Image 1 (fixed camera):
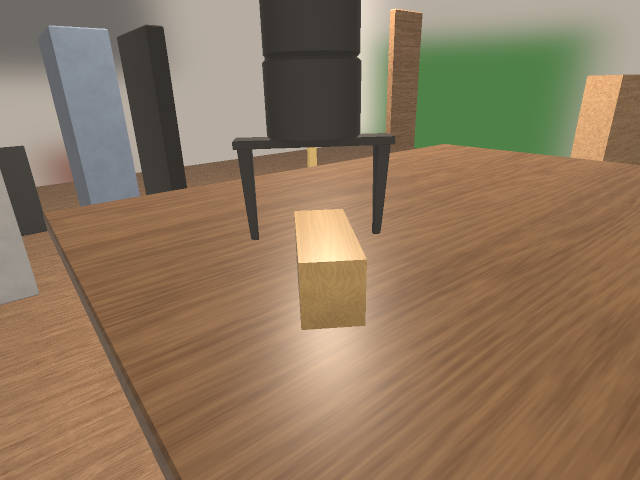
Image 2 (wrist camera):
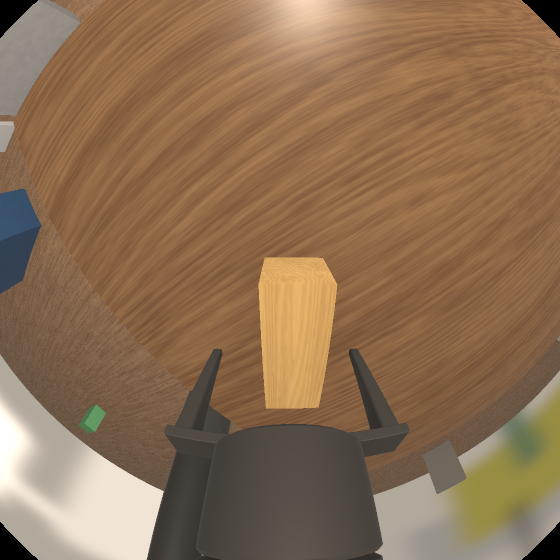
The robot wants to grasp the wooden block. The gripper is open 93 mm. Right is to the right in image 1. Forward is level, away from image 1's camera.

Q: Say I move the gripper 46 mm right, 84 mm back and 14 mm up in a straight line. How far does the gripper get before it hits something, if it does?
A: All the way
